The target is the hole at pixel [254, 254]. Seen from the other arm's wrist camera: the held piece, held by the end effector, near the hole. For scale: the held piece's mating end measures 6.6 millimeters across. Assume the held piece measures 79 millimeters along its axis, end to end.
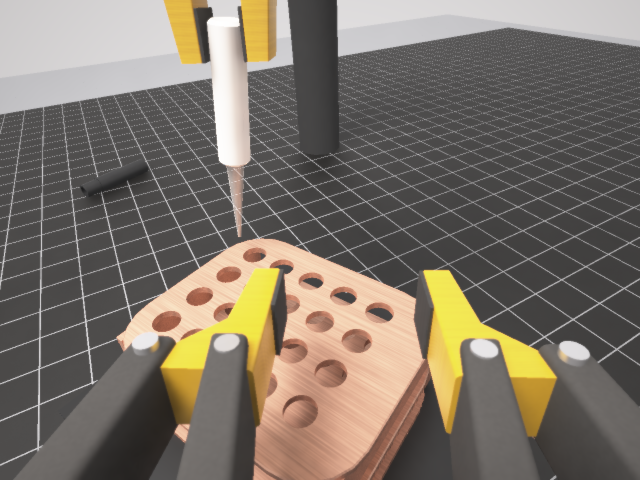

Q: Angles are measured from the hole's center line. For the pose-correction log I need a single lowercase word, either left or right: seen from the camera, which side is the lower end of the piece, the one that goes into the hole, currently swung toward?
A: left

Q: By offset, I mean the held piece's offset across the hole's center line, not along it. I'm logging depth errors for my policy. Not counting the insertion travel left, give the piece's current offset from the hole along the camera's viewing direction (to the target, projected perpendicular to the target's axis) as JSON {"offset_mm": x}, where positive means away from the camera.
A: {"offset_mm": 5.3}

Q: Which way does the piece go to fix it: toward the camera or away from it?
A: Toward the camera, 5.3 mm.

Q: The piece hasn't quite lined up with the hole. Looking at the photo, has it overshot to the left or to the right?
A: It has overshot to the left.

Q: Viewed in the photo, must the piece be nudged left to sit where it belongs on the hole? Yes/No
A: No

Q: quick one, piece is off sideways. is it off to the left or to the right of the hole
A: to the left
